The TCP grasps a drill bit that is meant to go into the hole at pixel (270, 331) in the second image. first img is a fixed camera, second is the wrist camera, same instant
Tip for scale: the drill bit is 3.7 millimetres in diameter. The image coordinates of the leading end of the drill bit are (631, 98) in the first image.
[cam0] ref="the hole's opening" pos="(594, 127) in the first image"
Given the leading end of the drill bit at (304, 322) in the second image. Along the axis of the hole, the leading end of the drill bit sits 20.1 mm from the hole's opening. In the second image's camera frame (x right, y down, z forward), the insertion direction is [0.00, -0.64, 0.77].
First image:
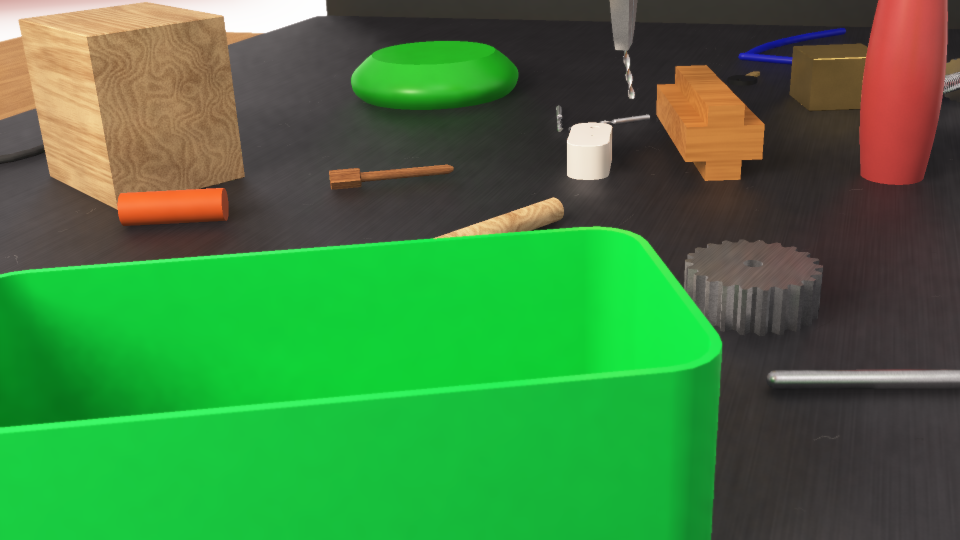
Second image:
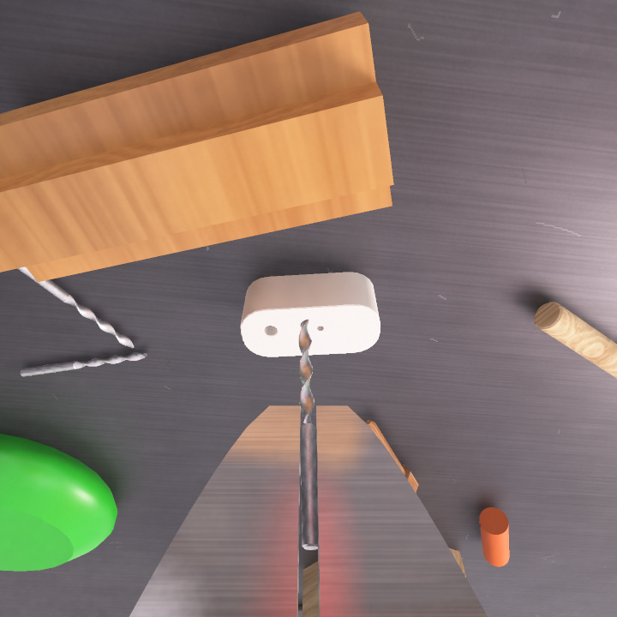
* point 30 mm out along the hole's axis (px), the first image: (595, 74)
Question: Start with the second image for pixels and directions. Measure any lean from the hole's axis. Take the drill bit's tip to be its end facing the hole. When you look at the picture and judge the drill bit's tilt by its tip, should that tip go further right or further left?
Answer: The tip should go further right.
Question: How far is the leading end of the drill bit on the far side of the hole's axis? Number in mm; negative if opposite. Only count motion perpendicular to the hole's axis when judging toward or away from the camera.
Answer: -22.7
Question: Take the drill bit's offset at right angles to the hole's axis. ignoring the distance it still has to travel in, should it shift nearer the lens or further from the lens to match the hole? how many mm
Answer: further from the lens, 22.7 mm
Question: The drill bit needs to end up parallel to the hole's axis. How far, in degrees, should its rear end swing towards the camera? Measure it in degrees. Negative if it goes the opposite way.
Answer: 8
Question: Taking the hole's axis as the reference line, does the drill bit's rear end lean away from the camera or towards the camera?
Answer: away
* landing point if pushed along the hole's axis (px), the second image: (305, 280)
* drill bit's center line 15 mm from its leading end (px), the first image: (628, 70)
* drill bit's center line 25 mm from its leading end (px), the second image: (307, 401)
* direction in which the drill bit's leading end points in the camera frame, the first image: [0.19, 0.91, 0.37]
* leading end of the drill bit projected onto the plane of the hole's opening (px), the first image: (631, 134)
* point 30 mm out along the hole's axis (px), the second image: (263, 399)
